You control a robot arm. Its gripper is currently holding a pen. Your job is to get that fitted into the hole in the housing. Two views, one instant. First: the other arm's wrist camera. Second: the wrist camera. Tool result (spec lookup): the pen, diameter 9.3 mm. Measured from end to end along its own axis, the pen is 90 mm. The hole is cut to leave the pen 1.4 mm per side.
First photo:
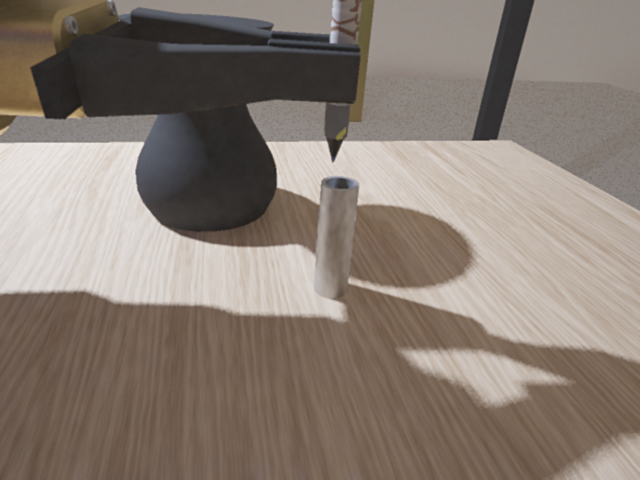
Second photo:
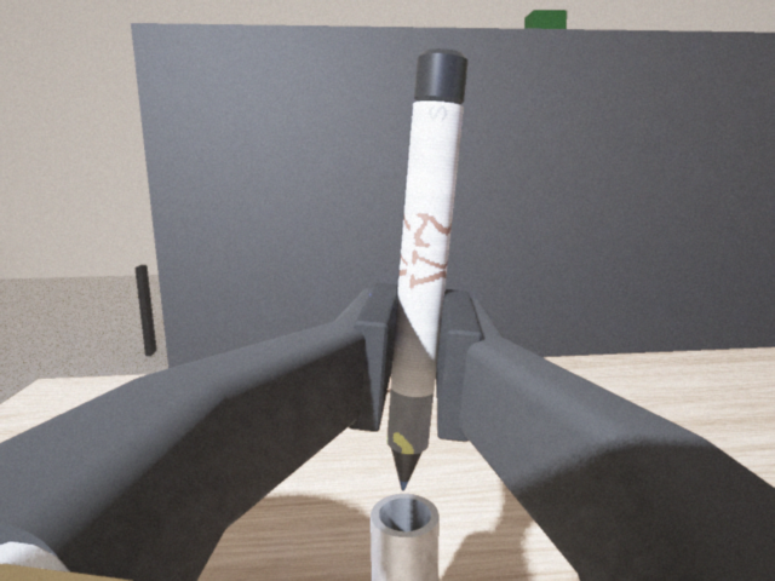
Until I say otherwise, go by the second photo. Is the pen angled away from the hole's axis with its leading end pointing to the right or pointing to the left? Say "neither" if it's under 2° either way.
Left

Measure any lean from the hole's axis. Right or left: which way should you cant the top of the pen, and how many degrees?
Left, 4.9 degrees

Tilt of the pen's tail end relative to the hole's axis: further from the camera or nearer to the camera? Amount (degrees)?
0.3° nearer

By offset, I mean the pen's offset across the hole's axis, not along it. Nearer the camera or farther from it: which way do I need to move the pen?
Farther from it.

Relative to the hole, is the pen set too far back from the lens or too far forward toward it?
Too far forward toward the lens, 3.7 mm.
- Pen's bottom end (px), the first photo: (332,162)
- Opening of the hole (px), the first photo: (340,183)
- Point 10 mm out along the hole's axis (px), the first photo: (342,159)
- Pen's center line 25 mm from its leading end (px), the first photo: (338,99)
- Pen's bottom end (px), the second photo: (403,490)
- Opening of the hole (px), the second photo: (404,514)
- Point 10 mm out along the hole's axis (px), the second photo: (404,475)
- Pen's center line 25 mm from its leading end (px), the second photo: (412,384)
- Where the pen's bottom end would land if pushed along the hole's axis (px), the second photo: (403,524)
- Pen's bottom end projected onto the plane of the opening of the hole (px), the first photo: (331,182)
